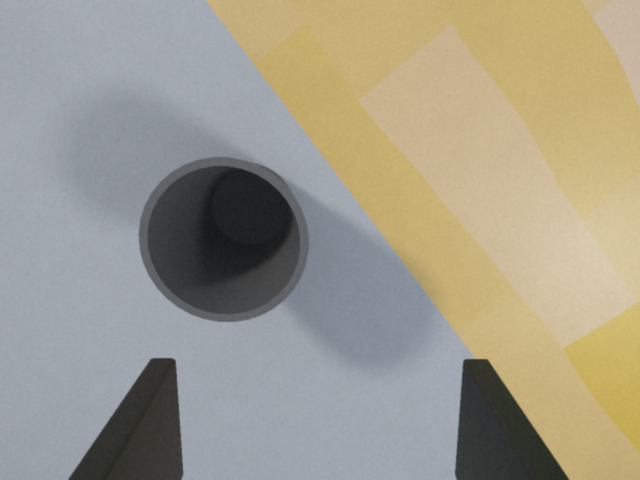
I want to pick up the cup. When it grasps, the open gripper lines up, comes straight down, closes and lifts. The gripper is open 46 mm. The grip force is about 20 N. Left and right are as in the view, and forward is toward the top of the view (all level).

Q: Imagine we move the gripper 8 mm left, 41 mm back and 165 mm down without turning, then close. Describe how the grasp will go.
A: A finger hits the cup on the way in.

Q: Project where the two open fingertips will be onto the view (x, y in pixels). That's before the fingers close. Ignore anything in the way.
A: (256, 301) and (350, 301)

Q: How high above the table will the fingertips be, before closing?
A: 47 mm

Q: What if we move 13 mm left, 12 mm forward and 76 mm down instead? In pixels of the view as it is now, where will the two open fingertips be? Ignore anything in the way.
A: (199, 238) and (351, 238)

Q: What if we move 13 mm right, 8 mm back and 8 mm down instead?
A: (265, 432) and (514, 433)

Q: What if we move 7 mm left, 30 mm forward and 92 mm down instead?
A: (227, 174) and (369, 174)

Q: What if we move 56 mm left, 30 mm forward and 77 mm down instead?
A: (53, 179) and (209, 180)

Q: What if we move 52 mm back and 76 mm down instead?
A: (249, 427) and (389, 428)

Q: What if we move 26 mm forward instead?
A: (171, 267) and (467, 267)
